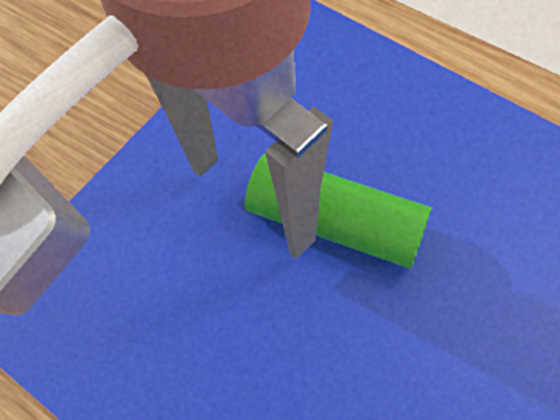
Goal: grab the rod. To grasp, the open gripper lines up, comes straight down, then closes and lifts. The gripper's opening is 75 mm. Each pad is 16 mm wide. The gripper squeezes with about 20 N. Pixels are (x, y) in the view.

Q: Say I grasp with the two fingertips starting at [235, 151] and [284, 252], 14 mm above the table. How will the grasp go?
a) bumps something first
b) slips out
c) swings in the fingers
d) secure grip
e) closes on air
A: b
